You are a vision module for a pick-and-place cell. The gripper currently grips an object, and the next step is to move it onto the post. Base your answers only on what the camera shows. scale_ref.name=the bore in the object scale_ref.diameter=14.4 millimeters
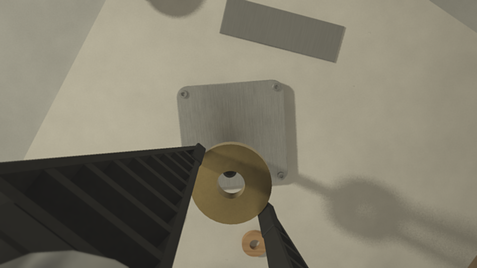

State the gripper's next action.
Tilt the object's tail end 4 deg to the right and 3 deg away from the viewer, pivoting on its leading end. Then guide it straight on.
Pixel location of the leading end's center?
(231, 179)
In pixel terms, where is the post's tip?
(229, 171)
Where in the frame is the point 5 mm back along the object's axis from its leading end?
(231, 182)
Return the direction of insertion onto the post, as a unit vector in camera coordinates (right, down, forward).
[-0.04, -0.15, 0.99]
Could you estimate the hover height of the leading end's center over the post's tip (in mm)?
12.2 mm
